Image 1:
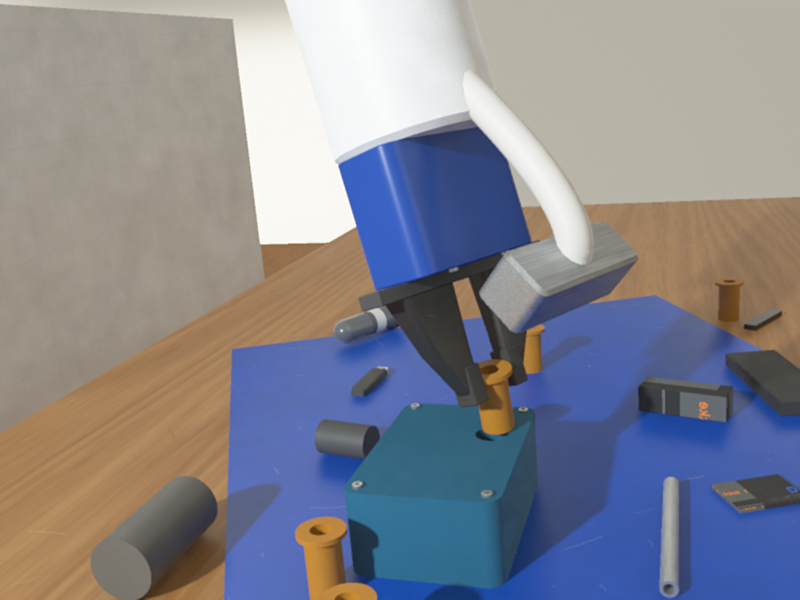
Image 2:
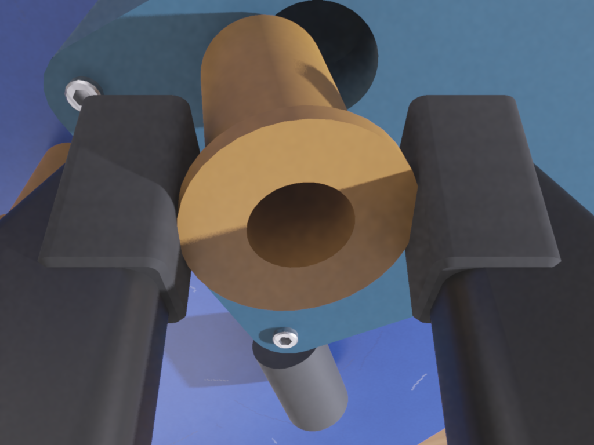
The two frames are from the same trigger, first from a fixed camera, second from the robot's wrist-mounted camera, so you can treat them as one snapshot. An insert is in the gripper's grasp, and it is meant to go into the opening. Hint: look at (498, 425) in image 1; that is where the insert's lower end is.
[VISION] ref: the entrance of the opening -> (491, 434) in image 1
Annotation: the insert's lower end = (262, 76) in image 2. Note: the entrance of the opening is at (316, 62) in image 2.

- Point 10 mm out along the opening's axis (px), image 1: (490, 412)
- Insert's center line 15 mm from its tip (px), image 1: (493, 396)
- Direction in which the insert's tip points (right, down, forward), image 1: [0.18, 0.91, 0.36]
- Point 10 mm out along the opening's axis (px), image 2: (318, 103)
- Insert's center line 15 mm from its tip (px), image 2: (279, 143)
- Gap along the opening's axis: 1.3 mm
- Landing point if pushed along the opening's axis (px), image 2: (263, 71)
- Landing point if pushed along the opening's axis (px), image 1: (498, 428)
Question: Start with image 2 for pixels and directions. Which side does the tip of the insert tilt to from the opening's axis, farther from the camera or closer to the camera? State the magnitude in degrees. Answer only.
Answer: 1° farther
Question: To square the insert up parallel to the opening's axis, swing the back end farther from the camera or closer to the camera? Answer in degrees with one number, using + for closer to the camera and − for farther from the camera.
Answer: -1
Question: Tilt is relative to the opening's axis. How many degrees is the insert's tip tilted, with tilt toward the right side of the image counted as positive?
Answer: -9°
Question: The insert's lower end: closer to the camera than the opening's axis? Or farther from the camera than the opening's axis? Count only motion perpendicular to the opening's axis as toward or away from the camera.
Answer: Farther
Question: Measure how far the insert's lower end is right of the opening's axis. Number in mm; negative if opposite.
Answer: -6.2
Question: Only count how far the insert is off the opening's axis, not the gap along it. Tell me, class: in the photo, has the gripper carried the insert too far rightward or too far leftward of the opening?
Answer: It has carried it too far leftward.
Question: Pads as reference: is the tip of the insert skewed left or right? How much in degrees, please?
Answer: 9° left
